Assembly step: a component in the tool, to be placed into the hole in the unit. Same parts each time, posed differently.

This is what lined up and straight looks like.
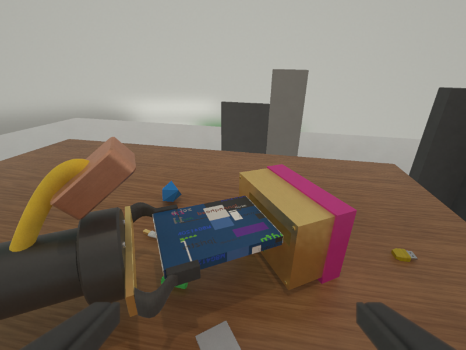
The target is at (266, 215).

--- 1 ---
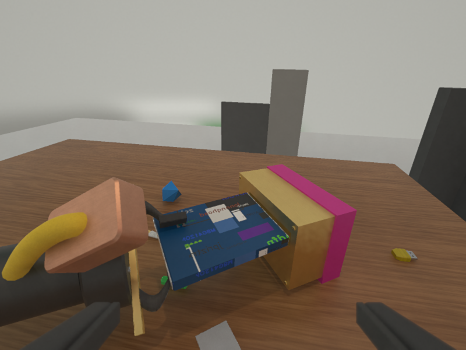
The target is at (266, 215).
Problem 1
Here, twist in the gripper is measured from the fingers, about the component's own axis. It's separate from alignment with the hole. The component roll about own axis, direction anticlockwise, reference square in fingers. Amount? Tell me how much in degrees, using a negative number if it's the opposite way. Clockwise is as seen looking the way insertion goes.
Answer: 29

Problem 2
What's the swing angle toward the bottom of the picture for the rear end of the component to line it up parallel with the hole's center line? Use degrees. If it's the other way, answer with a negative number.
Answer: -4

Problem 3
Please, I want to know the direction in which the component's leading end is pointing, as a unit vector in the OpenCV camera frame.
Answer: [0.89, -0.20, 0.41]

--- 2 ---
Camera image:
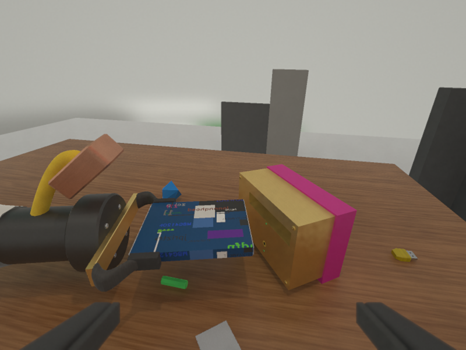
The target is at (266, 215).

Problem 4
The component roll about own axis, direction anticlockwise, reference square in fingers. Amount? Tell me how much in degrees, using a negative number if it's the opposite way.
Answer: 0

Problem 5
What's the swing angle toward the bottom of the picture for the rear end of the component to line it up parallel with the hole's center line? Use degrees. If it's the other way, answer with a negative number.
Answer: 11

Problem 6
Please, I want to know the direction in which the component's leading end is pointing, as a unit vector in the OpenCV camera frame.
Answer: [1.00, -0.03, 0.08]

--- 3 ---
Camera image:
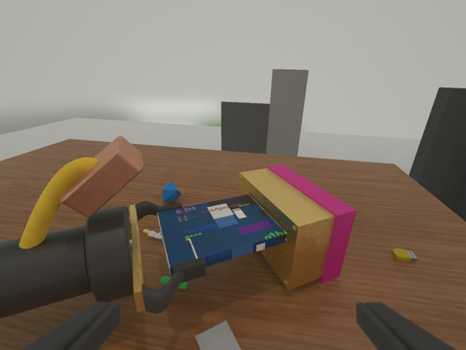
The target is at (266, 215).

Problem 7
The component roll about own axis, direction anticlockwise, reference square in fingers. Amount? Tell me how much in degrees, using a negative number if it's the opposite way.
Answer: 0

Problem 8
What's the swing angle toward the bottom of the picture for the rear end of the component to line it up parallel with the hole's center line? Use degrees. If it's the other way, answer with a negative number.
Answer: 0

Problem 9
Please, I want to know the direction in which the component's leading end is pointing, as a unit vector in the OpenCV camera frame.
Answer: [0.91, -0.14, 0.38]

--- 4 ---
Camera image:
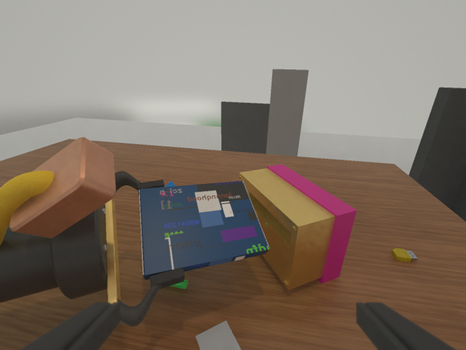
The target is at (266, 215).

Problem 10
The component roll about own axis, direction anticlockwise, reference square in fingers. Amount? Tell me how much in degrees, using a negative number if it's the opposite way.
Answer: 0

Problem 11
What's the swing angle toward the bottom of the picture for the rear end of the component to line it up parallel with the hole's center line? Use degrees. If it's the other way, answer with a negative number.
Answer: 5

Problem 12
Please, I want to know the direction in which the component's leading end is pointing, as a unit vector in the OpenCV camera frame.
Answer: [0.93, -0.06, 0.37]

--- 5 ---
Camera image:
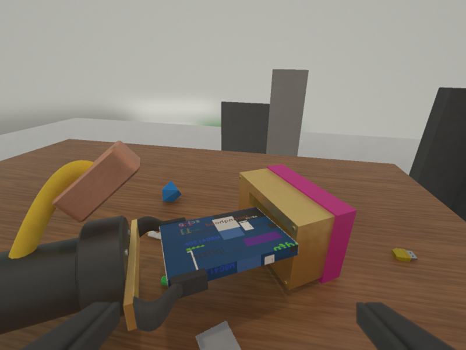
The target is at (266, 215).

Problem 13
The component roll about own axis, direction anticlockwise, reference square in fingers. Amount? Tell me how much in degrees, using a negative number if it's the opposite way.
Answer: -1

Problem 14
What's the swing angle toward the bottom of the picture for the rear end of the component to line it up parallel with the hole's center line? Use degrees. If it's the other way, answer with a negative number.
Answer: 2

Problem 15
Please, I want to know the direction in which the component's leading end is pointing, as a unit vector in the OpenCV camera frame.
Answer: [0.93, -0.12, 0.35]

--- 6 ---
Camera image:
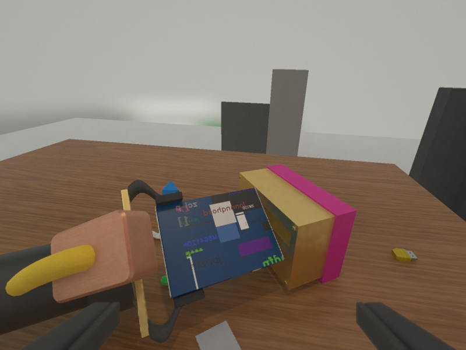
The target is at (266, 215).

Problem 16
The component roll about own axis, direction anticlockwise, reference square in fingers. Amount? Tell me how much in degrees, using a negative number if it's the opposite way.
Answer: 10

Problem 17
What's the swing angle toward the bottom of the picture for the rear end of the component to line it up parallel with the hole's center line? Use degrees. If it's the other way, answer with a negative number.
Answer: 0

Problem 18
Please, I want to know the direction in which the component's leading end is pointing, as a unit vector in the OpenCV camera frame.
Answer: [0.91, -0.14, 0.38]

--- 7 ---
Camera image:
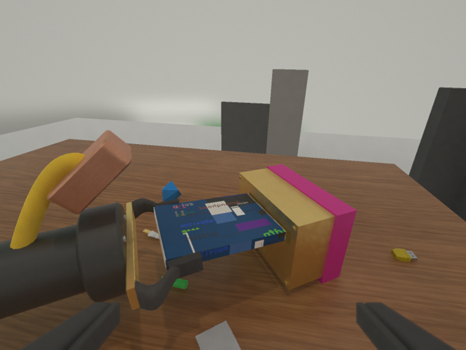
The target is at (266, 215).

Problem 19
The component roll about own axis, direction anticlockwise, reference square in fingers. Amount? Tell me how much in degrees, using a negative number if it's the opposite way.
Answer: 0

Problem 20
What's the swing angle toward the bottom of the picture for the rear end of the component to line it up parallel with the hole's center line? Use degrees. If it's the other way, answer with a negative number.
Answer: 2

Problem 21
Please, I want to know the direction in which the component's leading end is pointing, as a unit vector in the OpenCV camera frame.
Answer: [0.91, -0.09, 0.40]
